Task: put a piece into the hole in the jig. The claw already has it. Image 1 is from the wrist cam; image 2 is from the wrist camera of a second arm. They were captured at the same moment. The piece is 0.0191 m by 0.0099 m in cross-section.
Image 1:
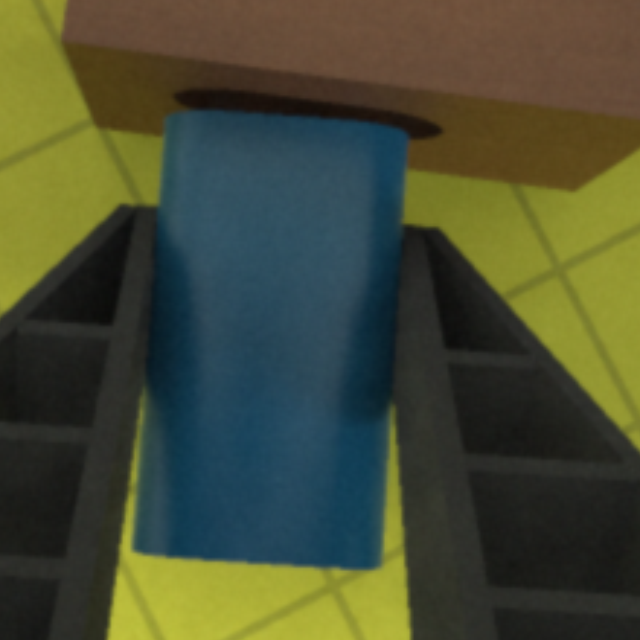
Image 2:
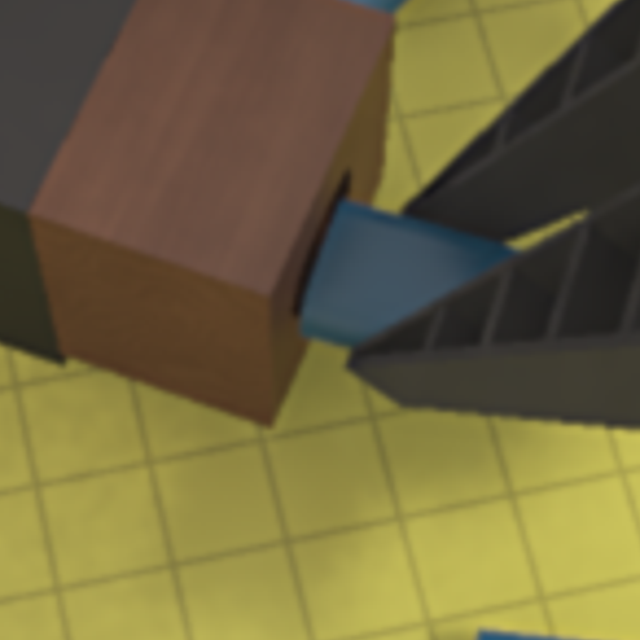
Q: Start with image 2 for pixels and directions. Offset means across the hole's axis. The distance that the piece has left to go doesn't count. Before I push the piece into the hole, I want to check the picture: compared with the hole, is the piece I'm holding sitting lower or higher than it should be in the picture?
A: lower

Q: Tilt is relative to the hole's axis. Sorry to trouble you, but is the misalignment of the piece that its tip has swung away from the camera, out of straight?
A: No

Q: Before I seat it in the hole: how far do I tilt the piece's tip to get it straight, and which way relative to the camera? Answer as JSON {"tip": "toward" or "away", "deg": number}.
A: {"tip": "away", "deg": 2}

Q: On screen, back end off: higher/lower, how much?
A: Higher, 3°

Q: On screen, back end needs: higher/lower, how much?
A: Lower, 3°

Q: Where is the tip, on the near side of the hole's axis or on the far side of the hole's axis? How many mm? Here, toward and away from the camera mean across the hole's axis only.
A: far side, 1.7 mm

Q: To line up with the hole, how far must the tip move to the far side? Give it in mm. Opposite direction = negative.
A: -1.7

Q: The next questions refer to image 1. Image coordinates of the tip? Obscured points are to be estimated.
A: [287, 128]

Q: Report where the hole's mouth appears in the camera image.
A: [308, 115]

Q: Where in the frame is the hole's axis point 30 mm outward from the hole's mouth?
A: [258, 509]

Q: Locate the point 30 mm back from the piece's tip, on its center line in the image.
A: [259, 516]

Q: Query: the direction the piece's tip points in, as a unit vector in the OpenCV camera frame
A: [0.07, -0.99, 0.13]

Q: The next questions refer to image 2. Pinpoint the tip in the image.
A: [323, 267]

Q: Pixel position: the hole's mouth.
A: [322, 244]

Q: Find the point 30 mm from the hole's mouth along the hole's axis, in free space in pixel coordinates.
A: [546, 320]

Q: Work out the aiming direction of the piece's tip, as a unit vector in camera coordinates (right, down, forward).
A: [-0.95, -0.30, 0.09]

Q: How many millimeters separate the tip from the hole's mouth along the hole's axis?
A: 0.7 mm

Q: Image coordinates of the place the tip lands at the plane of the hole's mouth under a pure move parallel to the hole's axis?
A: [318, 266]

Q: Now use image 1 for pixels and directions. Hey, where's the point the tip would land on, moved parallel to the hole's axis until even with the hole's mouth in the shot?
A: [288, 119]
